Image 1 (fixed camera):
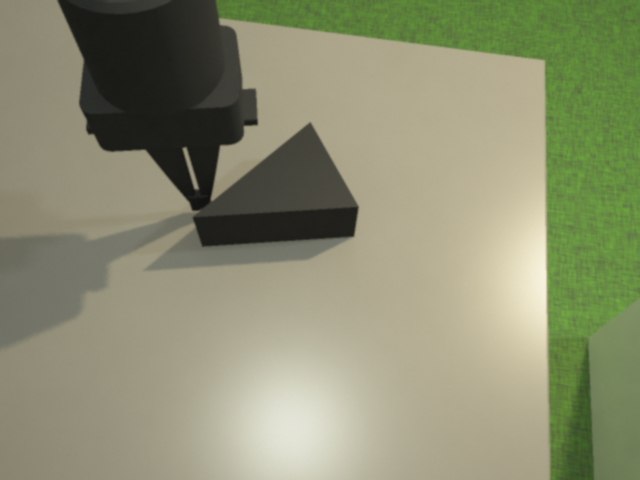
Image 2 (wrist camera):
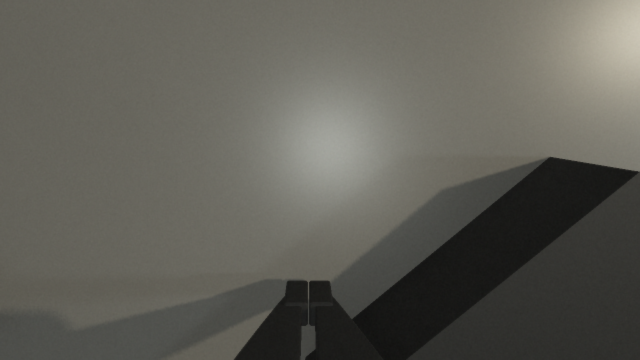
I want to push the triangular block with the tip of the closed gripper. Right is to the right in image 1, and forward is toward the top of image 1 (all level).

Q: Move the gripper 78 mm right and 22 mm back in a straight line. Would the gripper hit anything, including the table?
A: Yes
